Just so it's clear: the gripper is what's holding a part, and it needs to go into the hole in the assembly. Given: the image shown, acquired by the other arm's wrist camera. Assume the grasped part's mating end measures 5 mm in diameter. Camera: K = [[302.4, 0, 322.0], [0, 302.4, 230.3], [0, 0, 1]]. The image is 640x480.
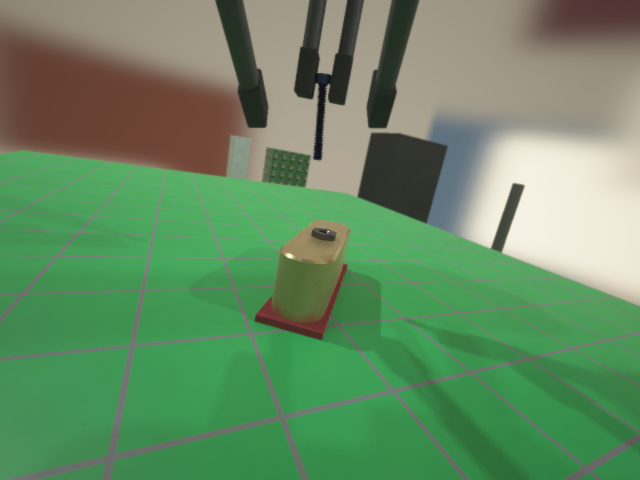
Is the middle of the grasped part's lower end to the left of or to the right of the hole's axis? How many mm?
left, 10 mm

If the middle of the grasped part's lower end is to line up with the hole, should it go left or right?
right

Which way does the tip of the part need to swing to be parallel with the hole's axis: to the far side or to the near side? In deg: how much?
near side, 7°

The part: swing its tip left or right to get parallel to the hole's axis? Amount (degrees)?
left, 6°

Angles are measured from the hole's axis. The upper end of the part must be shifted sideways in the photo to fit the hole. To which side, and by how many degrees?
Right, 6°

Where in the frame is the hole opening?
(324, 231)

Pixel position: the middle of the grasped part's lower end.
(317, 159)

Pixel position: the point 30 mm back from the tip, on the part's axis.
(322, 93)

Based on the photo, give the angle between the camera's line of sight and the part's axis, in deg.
82°

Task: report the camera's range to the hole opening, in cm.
16.0 cm

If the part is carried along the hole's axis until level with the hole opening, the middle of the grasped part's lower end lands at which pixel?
(305, 227)
